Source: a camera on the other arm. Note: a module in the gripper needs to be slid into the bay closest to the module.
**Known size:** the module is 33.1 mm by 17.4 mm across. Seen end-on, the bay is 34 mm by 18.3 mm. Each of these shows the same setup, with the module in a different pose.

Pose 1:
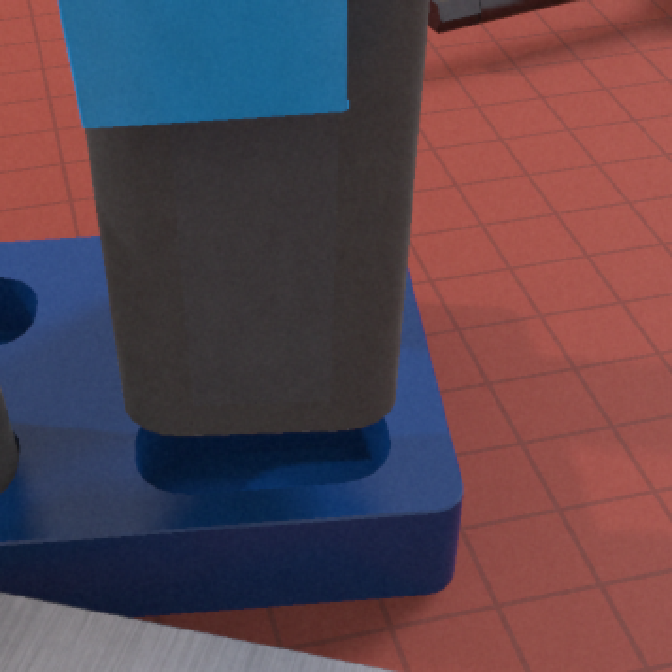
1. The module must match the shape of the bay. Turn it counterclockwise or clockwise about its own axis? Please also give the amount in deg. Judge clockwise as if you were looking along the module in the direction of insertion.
1° counterclockwise
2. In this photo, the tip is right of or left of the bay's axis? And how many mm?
0.1 mm right
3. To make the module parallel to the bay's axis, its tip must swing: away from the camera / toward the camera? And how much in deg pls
1° toward
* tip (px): (260, 388)

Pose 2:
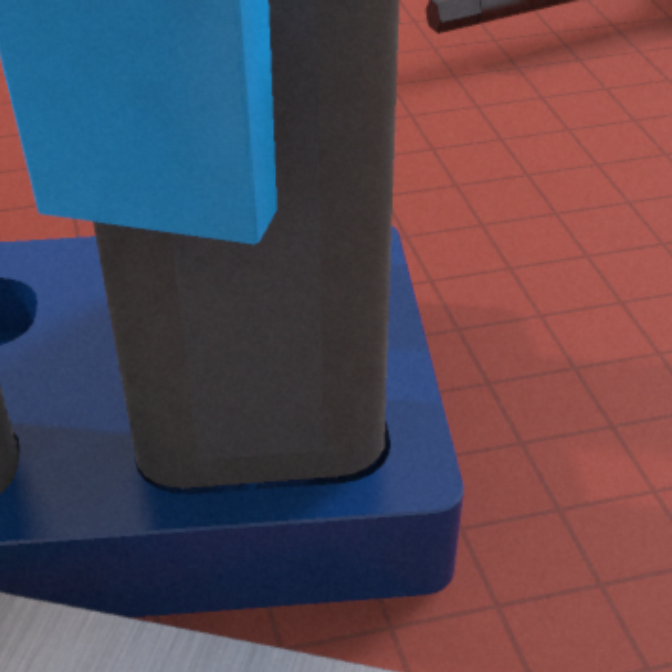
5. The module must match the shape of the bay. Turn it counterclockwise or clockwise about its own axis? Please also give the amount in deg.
0°
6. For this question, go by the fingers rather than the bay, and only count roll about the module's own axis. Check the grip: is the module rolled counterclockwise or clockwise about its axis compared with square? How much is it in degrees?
21° counterclockwise
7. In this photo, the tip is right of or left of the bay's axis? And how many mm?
0.3 mm left
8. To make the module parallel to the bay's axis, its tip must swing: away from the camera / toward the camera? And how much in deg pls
0°
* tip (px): (259, 439)

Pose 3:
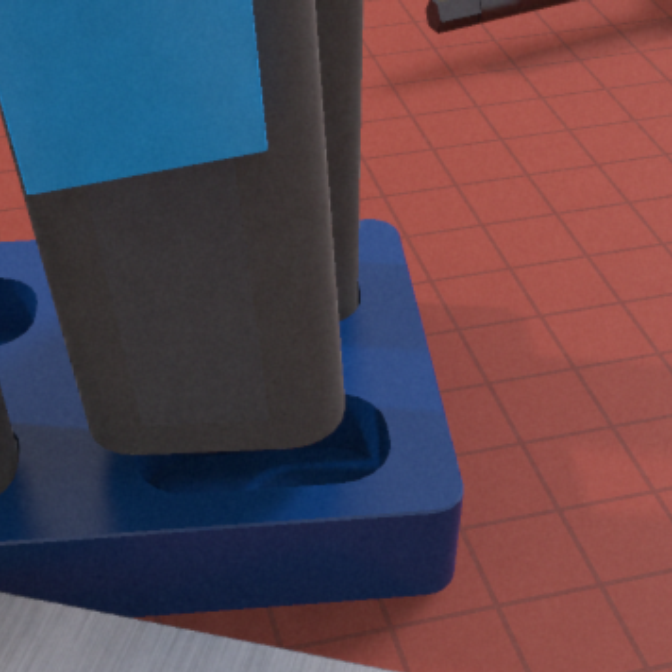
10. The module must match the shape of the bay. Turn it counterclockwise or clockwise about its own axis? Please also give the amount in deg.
7° counterclockwise
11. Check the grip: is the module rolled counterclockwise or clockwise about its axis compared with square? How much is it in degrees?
15° clockwise
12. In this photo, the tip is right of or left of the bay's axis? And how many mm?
5.6 mm left
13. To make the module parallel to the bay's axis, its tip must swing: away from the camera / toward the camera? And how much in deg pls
2° away
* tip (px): (217, 410)

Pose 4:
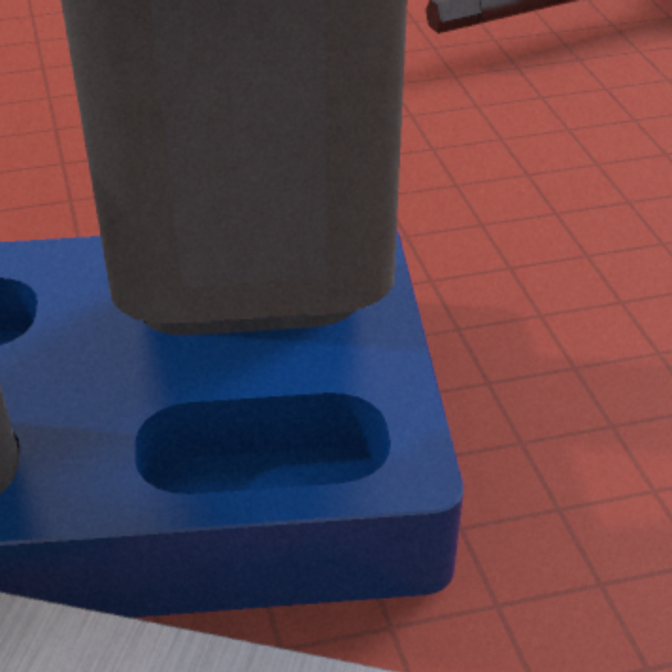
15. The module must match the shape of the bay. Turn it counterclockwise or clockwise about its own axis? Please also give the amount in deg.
0°
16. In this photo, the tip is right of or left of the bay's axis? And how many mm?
0.0 mm
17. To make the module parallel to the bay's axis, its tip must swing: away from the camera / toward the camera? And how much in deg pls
0°
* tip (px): (252, 276)

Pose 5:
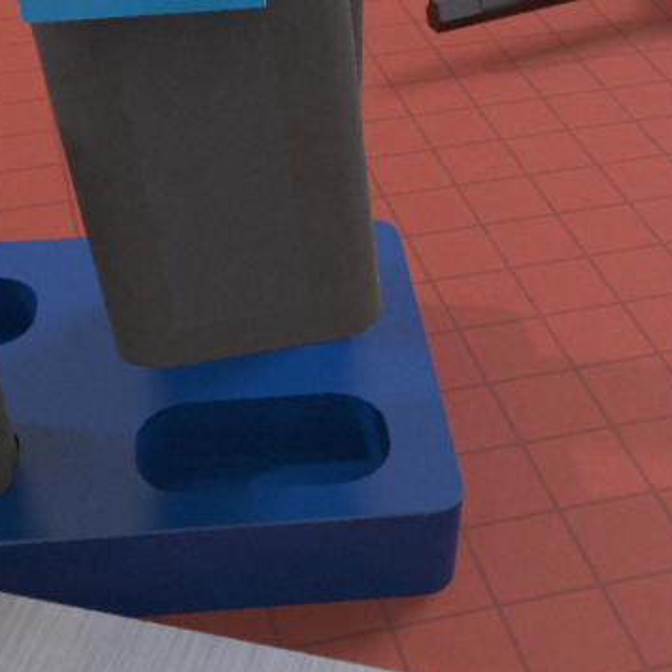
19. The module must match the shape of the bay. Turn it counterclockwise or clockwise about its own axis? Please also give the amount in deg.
0°
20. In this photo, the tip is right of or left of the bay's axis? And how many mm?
0.8 mm left
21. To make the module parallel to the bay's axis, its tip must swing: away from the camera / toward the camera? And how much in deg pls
10° away
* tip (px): (248, 323)

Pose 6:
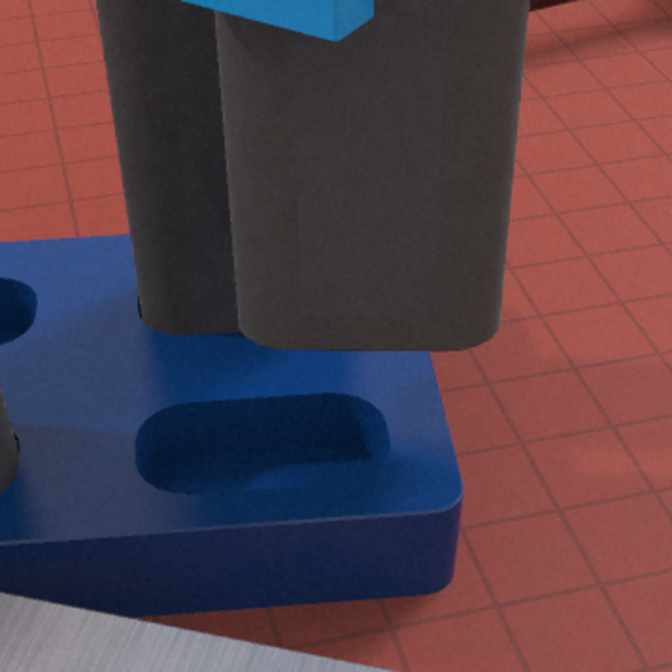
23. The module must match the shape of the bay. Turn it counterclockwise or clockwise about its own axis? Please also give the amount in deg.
9° counterclockwise
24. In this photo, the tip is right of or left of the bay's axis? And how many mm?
14.1 mm right
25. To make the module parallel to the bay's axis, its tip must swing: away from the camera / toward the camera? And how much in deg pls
6° away
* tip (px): (368, 317)
